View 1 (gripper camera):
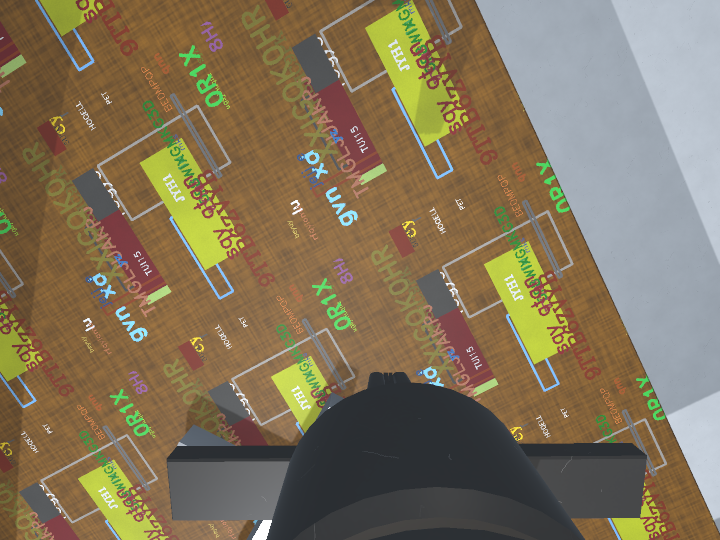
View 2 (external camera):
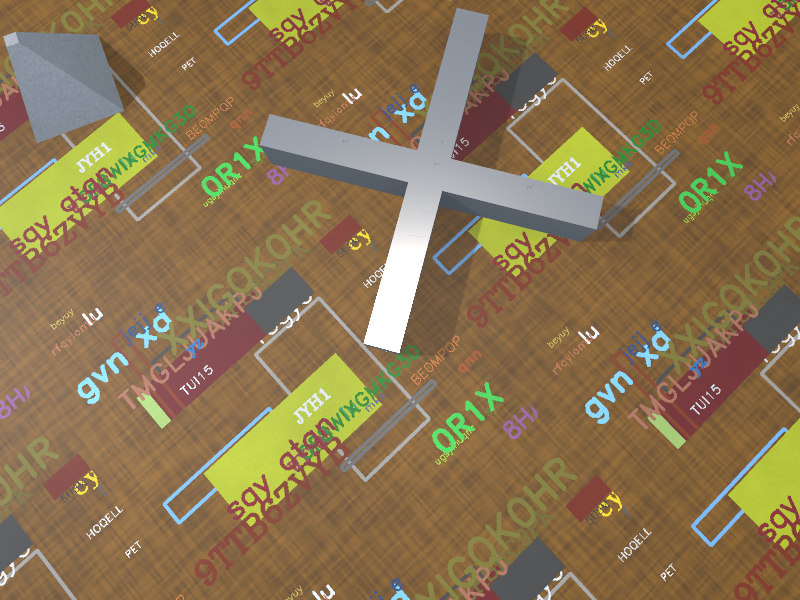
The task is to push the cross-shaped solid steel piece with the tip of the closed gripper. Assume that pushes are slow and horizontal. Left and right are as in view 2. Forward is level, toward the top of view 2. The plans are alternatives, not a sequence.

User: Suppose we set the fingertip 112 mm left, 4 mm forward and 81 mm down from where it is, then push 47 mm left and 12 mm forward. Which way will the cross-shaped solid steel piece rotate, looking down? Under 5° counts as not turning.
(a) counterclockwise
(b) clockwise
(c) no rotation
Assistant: b

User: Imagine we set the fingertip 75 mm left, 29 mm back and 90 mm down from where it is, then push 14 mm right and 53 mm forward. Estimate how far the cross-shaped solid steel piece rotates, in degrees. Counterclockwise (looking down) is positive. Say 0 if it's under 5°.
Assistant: 17

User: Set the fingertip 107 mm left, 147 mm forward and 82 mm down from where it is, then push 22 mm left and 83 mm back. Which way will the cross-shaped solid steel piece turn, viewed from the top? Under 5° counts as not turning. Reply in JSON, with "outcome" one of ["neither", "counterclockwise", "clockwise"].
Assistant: {"outcome": "neither"}

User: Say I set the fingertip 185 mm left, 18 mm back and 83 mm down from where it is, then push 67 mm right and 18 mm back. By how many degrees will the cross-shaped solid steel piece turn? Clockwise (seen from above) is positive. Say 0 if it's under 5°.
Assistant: -30

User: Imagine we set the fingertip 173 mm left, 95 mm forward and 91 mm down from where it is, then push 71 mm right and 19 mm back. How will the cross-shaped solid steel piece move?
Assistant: It slides, and turns clockwise by about 25° (seen from above).

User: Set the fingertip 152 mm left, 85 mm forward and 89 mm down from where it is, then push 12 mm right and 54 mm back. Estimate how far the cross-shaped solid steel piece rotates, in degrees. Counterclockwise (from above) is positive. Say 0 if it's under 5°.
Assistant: 0

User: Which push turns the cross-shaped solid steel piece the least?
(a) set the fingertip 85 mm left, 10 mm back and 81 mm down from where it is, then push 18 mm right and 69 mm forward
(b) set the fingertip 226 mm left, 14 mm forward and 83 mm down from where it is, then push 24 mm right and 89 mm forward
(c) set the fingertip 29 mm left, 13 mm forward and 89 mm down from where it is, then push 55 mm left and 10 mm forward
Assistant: (c)

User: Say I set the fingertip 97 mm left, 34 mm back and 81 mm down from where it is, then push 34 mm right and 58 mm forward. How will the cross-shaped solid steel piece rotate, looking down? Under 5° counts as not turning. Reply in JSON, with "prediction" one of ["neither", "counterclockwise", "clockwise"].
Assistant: {"prediction": "counterclockwise"}

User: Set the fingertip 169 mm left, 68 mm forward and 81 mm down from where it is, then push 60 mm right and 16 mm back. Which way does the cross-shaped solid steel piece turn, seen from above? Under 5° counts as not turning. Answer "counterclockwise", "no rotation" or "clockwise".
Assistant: clockwise

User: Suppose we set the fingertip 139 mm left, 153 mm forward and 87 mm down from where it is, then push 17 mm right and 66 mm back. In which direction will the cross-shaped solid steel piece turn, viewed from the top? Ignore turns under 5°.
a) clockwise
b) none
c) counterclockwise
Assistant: a

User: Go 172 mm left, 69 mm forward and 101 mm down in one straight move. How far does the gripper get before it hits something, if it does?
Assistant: About 159 mm
